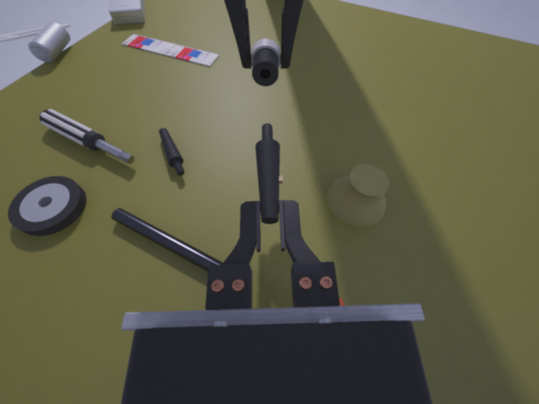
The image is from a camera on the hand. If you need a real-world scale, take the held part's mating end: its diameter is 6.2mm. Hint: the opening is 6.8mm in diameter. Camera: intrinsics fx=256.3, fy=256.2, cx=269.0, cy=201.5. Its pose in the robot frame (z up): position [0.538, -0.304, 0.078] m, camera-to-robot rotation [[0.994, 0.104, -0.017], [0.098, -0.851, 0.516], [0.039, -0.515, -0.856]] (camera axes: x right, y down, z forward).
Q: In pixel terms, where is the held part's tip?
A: (267, 127)

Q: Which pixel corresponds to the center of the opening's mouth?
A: (265, 74)

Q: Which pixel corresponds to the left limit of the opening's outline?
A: (260, 74)

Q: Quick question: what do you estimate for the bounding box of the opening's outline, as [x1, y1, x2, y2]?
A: [260, 69, 270, 79]

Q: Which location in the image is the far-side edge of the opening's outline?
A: (265, 79)

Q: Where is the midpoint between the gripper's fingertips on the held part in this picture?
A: (269, 202)

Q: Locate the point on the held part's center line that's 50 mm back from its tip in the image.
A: (269, 205)

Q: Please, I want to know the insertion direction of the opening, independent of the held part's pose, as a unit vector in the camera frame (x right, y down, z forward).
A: [0.02, -0.85, 0.52]

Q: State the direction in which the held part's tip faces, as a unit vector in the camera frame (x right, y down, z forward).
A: [-0.03, -0.89, 0.45]

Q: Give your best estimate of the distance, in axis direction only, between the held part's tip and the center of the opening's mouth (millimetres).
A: 45 mm

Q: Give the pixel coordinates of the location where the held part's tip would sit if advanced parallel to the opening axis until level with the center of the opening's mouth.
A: (268, 79)

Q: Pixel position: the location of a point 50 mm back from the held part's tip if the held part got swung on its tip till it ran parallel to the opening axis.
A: (264, 201)

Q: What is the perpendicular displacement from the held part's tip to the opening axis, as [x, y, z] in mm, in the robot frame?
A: [-2.4, -0.2, 3.2]

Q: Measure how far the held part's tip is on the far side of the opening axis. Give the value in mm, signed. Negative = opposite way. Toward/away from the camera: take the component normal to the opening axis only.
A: 3

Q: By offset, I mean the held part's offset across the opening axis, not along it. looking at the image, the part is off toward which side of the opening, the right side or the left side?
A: the right side

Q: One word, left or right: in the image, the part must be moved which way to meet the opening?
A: left

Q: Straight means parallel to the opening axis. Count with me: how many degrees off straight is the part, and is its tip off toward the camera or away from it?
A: 5 degrees, toward the camera.

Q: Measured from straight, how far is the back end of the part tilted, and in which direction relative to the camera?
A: 5°, away from the camera

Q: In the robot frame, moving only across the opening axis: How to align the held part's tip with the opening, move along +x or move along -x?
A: -x

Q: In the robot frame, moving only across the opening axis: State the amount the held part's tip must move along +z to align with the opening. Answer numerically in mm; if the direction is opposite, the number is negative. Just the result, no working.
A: 3

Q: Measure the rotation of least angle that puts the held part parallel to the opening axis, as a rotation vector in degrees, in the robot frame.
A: [-5, 0, -3]

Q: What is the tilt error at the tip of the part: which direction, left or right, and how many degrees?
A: Left, 3°

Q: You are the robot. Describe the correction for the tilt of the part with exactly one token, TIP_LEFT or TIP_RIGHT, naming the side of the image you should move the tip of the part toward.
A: TIP_RIGHT

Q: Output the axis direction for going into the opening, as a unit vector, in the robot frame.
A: [-0.08, 1.00, -0.01]
